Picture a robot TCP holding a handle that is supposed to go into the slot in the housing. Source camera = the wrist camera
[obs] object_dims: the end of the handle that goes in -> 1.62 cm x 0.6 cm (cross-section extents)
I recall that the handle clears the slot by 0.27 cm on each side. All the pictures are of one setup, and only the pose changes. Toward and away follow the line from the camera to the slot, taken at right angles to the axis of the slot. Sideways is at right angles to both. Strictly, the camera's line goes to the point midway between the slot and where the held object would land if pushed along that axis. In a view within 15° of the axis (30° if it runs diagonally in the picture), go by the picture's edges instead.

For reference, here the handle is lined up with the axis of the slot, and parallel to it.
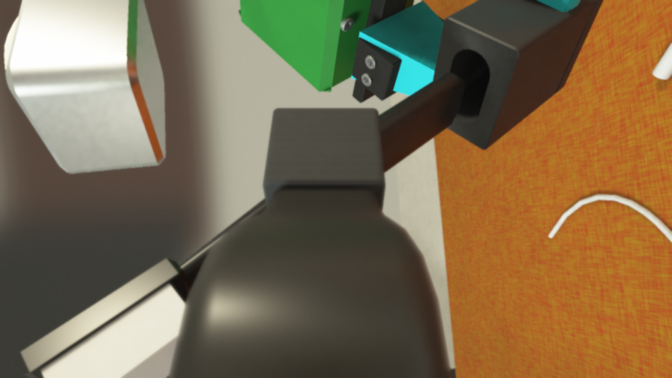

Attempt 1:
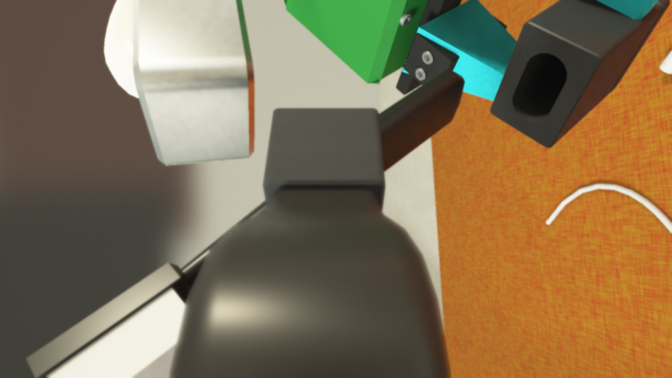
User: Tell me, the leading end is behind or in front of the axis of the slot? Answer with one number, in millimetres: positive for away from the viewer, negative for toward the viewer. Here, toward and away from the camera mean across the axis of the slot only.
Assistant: 1.9
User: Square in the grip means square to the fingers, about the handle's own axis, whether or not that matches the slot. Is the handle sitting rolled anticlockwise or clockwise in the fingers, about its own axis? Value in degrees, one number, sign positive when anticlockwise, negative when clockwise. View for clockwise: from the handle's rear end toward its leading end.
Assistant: 0
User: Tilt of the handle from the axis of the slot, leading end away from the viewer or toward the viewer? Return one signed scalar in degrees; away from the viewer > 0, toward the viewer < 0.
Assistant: -1
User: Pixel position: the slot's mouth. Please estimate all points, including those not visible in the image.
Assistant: (537, 89)
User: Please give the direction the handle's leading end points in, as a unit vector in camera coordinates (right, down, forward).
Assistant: [0.73, -0.53, 0.43]

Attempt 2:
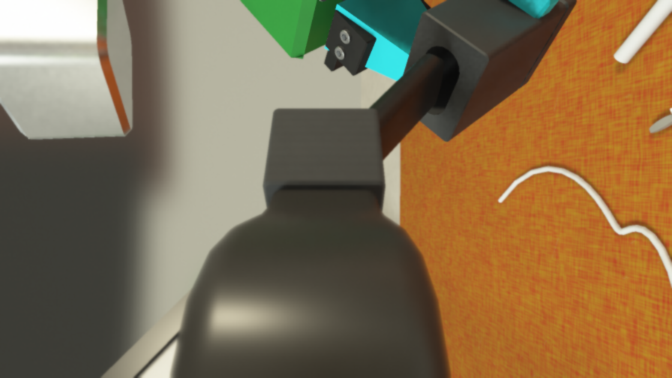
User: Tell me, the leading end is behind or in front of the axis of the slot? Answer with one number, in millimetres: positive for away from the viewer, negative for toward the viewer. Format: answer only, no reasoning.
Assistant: -3.5
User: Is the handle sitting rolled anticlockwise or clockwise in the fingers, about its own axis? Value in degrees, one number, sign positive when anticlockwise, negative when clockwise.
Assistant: 0
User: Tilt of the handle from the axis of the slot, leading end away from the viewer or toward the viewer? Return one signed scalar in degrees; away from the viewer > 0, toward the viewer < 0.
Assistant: 3
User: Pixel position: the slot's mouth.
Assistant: (435, 82)
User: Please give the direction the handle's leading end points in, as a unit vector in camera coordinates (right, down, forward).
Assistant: [0.61, -0.64, 0.47]

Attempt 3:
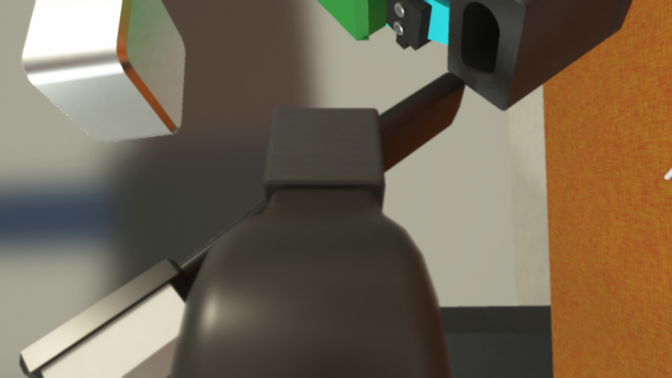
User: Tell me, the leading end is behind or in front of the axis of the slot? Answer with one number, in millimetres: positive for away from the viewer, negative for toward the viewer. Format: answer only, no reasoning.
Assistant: 10.7
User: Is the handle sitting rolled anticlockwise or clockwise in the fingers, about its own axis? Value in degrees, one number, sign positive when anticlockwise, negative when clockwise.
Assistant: 0
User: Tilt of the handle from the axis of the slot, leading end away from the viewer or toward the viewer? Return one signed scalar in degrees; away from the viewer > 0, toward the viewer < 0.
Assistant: 16
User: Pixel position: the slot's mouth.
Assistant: (478, 44)
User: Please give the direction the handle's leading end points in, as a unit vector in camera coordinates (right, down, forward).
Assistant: [0.73, -0.51, 0.45]

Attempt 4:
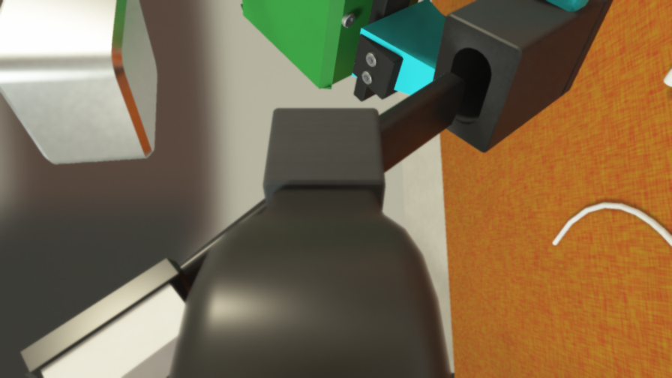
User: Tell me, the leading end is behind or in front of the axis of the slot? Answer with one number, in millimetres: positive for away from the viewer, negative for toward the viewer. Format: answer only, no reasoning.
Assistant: 3.0
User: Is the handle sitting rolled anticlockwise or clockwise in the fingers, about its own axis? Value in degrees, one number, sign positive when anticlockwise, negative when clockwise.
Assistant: 0
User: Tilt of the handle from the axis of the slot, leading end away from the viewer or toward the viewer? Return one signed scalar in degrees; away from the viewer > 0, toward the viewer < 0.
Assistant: 1
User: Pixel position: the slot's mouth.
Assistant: (466, 88)
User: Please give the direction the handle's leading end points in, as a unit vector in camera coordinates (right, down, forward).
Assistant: [0.73, -0.51, 0.45]

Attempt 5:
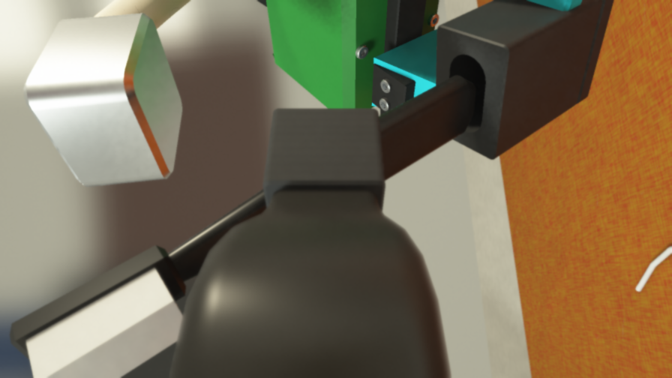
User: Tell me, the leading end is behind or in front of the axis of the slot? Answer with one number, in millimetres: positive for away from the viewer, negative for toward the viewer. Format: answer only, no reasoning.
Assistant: -1.2
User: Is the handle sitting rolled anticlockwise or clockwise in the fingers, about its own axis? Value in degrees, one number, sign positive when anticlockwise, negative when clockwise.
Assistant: 10
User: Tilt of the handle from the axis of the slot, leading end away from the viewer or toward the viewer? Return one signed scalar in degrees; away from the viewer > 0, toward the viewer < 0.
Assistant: 0
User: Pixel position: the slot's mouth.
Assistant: (465, 95)
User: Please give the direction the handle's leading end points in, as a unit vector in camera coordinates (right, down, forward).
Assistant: [0.79, -0.47, 0.39]

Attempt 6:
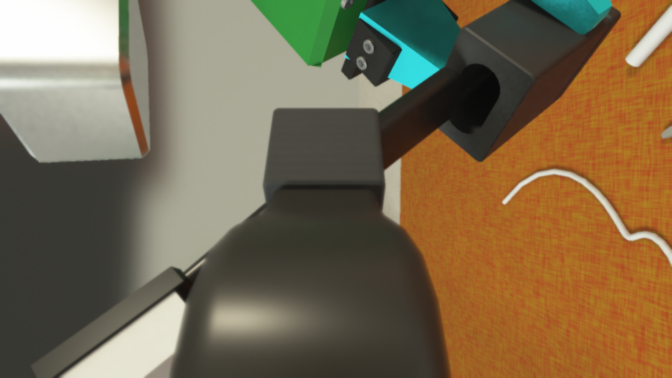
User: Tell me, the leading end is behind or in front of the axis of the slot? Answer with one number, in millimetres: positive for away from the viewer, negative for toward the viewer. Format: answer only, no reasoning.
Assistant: 2.1
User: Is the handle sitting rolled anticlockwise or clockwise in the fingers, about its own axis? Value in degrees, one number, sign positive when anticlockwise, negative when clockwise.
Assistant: 0
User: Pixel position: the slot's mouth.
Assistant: (471, 100)
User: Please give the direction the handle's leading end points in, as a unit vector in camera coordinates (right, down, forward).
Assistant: [0.71, -0.55, 0.44]
